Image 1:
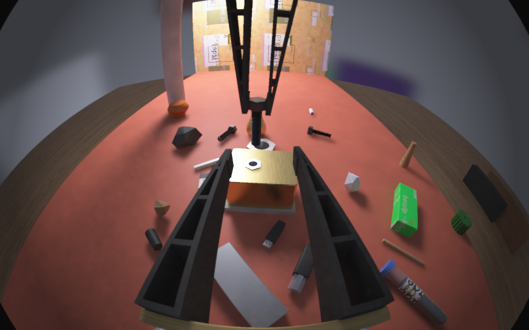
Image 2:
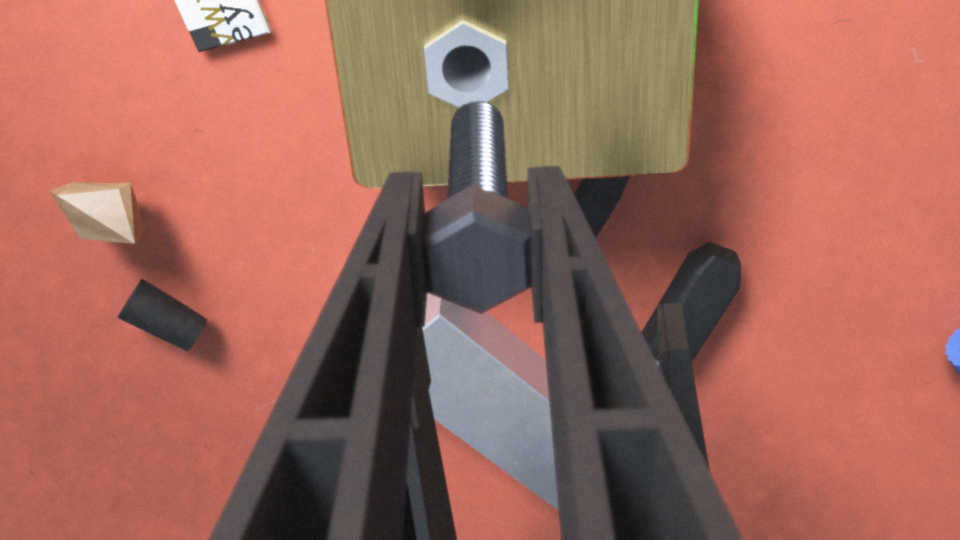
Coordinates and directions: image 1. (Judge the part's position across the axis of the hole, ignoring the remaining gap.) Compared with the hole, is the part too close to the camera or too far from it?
Too close
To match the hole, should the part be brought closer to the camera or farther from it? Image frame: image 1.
Farther
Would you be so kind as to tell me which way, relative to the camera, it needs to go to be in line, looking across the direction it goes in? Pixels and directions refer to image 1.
Away from the camera
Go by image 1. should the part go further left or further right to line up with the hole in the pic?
further left
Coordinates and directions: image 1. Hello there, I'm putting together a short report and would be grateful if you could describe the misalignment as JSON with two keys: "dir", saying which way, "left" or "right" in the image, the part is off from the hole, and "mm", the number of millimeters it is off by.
{"dir": "right", "mm": 2.7}
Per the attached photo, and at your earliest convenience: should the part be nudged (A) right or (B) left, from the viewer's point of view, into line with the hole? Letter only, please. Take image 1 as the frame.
B
